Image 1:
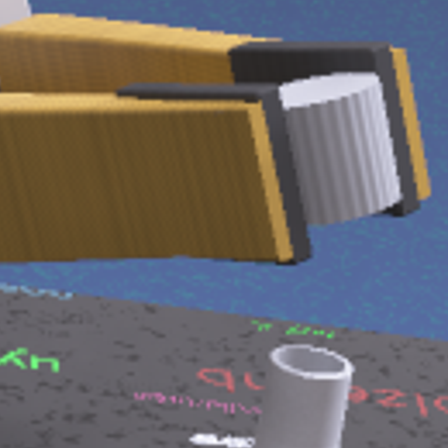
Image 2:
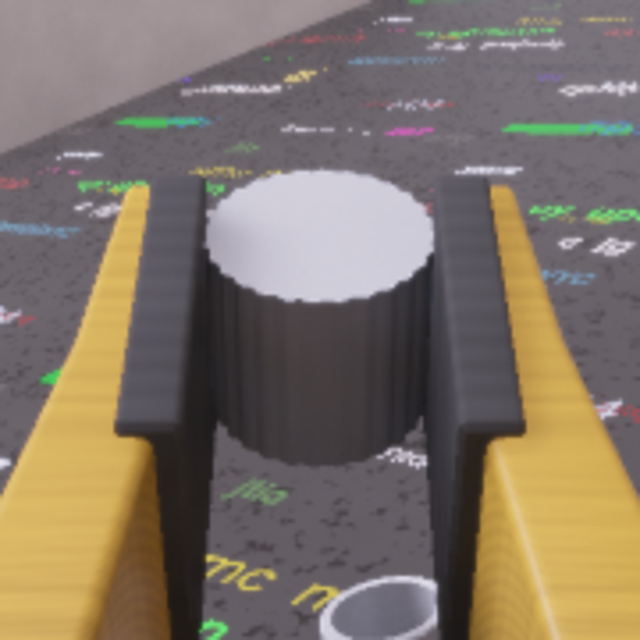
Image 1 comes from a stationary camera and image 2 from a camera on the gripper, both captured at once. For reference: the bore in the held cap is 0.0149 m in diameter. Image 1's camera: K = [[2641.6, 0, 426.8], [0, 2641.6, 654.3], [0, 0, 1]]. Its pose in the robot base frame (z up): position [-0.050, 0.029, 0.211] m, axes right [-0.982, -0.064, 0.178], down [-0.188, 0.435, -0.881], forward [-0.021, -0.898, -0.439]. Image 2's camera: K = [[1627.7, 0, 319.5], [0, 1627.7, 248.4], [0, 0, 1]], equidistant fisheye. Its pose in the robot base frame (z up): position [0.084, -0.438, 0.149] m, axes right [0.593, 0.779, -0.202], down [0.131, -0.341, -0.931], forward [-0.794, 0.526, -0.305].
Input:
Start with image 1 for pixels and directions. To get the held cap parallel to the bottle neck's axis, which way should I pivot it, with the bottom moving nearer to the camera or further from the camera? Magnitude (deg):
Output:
2° further

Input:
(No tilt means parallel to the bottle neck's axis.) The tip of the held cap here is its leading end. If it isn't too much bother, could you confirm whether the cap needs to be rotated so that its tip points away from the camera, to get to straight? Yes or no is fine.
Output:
Yes

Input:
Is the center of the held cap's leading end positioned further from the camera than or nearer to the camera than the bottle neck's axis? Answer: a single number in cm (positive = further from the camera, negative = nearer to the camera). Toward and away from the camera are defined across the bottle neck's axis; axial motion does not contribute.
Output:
0.19

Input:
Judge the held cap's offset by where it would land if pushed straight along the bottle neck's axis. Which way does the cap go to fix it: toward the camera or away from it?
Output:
Toward the camera, 1.9 mm.

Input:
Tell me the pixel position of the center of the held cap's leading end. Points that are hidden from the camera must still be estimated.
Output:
[337, 207]

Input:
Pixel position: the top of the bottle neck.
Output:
[311, 361]

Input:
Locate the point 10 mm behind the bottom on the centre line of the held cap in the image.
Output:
[324, 143]

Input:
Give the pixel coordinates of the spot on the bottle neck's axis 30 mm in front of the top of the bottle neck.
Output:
[342, 177]

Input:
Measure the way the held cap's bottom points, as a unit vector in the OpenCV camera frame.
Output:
[0.18, 0.90, 0.40]

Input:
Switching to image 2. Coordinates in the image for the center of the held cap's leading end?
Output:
[319, 394]

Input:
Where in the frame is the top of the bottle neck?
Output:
[384, 610]

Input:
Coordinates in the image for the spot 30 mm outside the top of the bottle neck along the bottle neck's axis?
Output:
[323, 333]

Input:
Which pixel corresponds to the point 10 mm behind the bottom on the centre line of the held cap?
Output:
[319, 308]

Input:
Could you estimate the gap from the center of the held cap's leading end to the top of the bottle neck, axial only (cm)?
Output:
2.47

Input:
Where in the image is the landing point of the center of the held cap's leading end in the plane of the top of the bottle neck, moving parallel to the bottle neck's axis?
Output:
[370, 619]

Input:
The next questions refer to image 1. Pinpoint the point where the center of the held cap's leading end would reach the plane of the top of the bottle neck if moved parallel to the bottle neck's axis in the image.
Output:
[311, 356]
